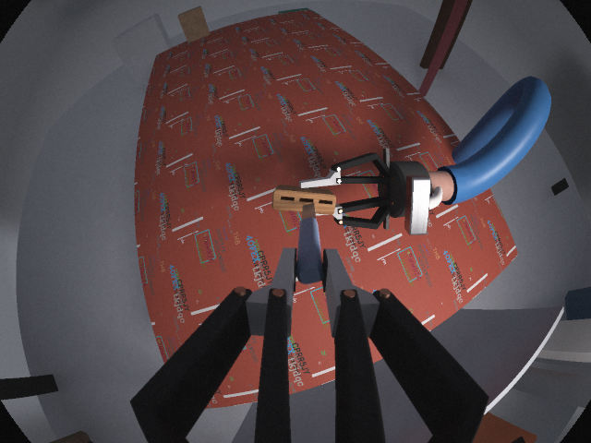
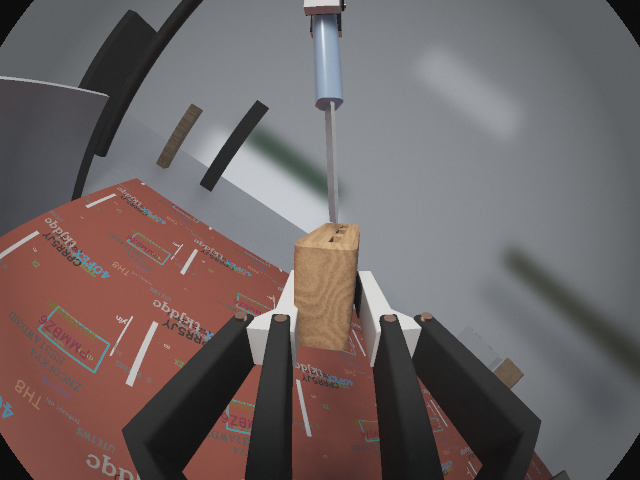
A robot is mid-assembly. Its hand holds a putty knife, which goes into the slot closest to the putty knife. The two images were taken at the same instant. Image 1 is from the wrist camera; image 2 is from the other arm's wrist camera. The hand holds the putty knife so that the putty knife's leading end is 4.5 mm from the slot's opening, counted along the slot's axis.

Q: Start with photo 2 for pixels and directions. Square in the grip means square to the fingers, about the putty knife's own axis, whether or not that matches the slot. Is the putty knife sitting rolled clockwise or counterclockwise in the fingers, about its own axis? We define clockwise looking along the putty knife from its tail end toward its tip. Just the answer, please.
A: counterclockwise

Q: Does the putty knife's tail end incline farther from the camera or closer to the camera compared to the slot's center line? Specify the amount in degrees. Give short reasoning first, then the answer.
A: If it were straight, the putty knife would be seen about 84° from end-on
It's seen about 85° from end-on
Its tail end leans 85 - 84 = 1° farther from the camera, so its tip points closer to the camera
Answer: farther, 1°

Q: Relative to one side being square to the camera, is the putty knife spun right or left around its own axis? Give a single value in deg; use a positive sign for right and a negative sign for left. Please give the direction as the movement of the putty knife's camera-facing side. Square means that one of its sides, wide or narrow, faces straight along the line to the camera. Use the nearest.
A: 14

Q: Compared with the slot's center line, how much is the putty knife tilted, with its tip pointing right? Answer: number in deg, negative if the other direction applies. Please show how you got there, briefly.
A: Tip at (333, 222)
50 mm back along its center line: (330, 123)
If it were straight, that would be at (337, 122)
The difference has a component of 7.4 px left
At about 2.02 px/mm, that's 7.4 / 2.02 = 3.7 mm
Its tail end leans asin(3.7 / 50) = 4° that way, so its tip points right
Answer: 4

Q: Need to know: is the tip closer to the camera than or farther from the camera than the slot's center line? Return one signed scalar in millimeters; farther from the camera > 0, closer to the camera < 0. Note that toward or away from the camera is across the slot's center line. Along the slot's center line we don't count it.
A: -2.1

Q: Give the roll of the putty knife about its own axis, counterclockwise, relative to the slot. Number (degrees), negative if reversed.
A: 21

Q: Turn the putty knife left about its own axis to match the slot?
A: yes
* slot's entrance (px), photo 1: (306, 200)
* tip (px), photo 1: (308, 204)
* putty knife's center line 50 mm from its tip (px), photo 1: (308, 220)
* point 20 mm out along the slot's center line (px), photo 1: (306, 204)
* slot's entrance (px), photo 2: (341, 231)
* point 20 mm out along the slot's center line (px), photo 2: (343, 191)
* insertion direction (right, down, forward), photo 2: [-0.04, 0.98, 0.18]
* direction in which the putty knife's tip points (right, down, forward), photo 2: [0.03, 0.99, 0.15]
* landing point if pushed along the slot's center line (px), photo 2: (333, 231)
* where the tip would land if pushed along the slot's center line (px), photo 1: (308, 203)

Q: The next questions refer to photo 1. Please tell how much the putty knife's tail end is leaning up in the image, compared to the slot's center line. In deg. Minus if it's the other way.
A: -4

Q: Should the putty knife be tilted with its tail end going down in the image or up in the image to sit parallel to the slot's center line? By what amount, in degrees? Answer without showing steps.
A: up, 4°
